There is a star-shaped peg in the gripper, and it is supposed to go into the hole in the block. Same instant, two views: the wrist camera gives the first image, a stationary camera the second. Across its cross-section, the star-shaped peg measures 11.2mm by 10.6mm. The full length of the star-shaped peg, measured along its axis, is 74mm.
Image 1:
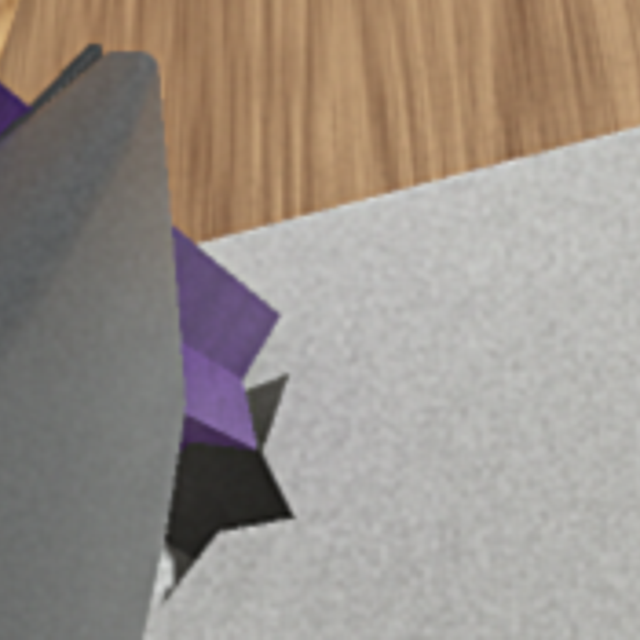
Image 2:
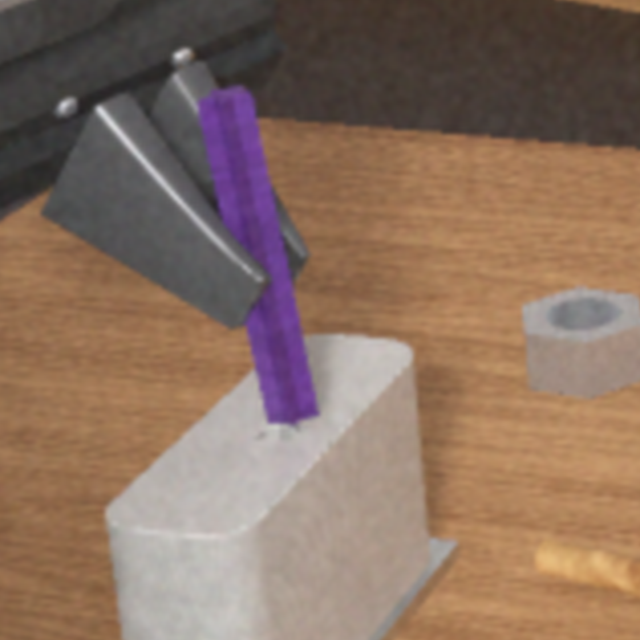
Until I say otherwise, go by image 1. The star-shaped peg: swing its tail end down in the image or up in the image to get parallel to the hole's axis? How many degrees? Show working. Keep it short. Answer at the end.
Leading end at (188, 381)
10 mm back along its center line: (132, 349)
If it were straight, that would be at (130, 327)
The difference has a component of 21.9 px down in the image
At about 21.32 px/mm, that's 21.9 / 21.32 = 1.0 mm
Its tail end leans asin(1.0 / 10) = 6° that way, so its leading end points up in the image
=> up, 6°
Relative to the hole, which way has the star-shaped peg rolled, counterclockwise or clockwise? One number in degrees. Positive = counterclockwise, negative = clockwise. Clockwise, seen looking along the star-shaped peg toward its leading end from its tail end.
-15
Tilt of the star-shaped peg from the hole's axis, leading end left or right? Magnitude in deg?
left, 2°
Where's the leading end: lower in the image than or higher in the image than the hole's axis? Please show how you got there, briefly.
Leading end at (188, 381), hole at (198, 470)
Gap along the axis ≈ 3.6 mm
Pushed straight in, it lands at (207, 398)
Its miss has a component of 74.5 px up in the image
Scale that way ≈ 19.67 px/mm
Offset = 74.5 / 19.67 = 3.8 mm
=> higher
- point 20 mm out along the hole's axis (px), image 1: (71, 371)
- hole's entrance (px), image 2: (281, 429)
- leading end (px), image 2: (294, 417)
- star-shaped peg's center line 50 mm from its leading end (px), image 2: (247, 200)
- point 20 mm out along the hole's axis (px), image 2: (272, 345)
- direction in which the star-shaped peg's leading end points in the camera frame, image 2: [0.12, 0.94, 0.33]
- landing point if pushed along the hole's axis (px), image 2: (296, 432)
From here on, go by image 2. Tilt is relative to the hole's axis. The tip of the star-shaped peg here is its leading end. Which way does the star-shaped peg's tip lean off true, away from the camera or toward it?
Toward
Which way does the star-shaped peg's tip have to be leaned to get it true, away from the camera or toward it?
Away
